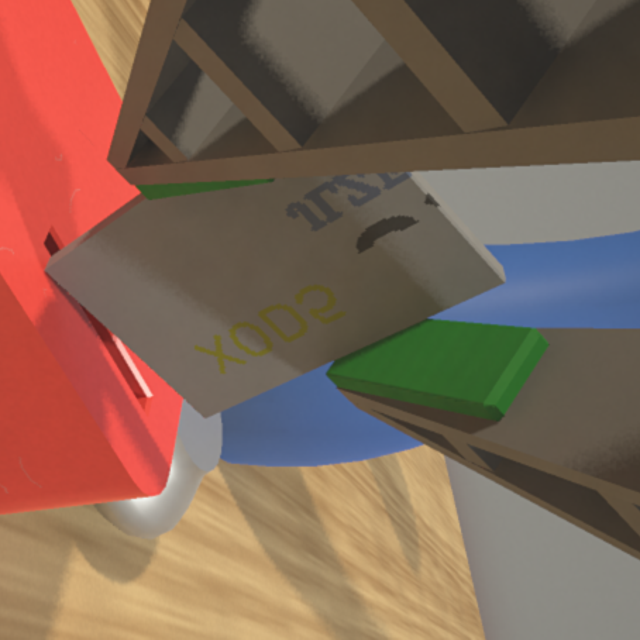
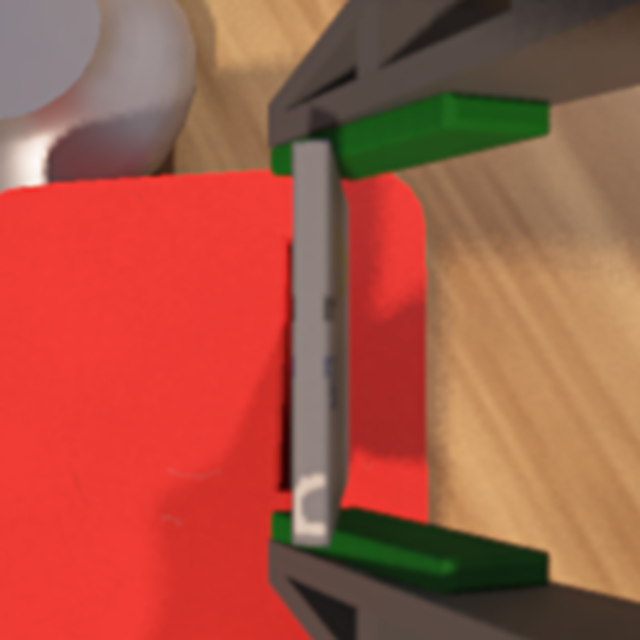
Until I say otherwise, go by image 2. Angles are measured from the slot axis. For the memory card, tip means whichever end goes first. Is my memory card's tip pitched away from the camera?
Yes.
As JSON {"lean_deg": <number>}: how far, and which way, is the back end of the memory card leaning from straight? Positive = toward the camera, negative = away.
{"lean_deg": 18}
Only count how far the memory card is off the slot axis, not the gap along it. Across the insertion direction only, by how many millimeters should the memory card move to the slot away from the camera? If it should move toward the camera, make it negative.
+0.9 mm
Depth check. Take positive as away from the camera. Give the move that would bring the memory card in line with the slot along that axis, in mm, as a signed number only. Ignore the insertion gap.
+0.9
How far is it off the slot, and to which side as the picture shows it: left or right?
3.6 mm to the right
